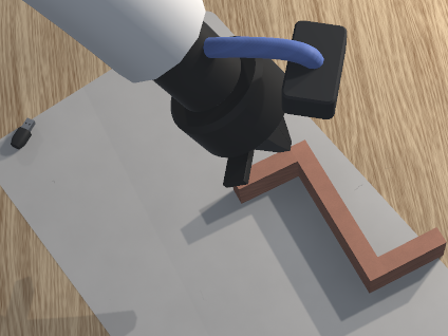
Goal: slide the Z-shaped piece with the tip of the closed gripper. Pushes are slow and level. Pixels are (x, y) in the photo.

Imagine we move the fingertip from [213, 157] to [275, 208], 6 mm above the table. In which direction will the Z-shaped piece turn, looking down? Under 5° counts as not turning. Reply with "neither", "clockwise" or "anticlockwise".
anticlockwise
